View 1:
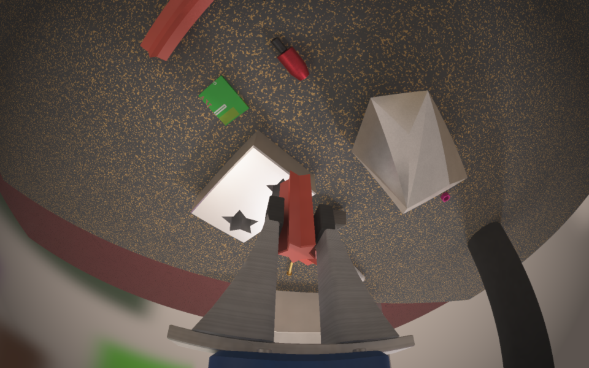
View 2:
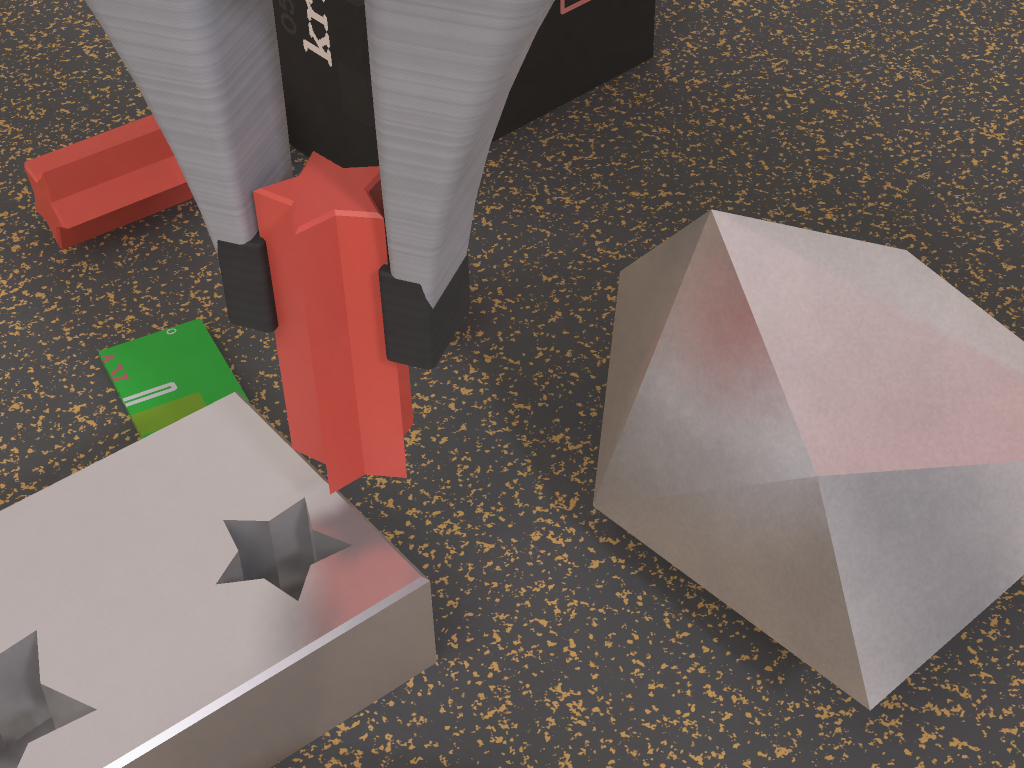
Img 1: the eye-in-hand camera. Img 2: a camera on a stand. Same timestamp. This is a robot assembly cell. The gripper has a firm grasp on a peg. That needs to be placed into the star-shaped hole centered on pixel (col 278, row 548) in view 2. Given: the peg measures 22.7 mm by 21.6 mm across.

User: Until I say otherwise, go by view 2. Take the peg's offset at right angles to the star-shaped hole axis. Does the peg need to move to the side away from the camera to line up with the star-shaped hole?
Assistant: No

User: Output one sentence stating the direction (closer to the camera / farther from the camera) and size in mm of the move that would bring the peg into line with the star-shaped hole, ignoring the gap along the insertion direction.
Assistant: Move it 12.4 mm closer to the camera.

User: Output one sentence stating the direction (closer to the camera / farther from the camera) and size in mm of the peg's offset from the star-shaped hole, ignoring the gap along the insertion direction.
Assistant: The peg is 12.4 mm farther from the camera.

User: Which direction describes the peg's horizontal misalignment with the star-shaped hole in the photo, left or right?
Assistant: Right

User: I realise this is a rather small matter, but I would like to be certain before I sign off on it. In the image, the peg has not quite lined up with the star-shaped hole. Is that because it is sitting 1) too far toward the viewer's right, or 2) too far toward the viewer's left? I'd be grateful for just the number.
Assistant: 1
